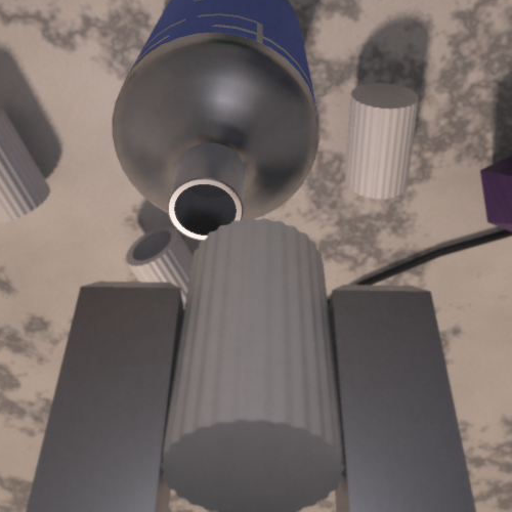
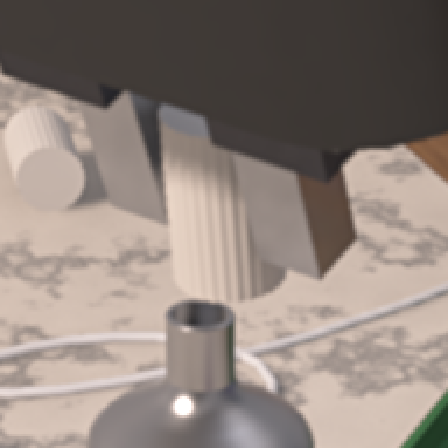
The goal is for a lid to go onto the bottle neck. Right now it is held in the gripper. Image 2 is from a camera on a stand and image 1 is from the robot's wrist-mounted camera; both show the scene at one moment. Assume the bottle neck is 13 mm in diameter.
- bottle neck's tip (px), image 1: [205, 210]
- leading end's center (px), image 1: [257, 268]
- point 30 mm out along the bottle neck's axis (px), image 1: [184, 346]
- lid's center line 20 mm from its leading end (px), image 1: [254, 383]
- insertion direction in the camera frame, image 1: [-0.01, -0.47, 0.88]
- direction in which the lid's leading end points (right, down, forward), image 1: [0.01, -0.55, 0.84]
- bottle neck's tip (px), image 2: [200, 314]
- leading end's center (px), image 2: [230, 273]
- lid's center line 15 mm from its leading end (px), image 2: [225, 196]
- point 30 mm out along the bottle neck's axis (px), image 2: [199, 159]
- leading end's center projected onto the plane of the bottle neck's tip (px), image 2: [230, 333]
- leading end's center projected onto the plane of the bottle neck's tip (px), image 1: [258, 223]

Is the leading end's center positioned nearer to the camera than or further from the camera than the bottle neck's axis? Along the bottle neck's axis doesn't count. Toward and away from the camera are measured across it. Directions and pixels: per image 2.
nearer

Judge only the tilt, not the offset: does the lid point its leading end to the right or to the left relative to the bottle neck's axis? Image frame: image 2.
right

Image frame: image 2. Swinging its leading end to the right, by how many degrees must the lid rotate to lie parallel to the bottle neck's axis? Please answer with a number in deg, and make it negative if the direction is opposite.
-4

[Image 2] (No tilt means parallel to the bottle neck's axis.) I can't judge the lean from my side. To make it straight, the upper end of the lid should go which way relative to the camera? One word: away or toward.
away

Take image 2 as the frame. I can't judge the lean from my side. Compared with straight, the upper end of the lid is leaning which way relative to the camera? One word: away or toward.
toward
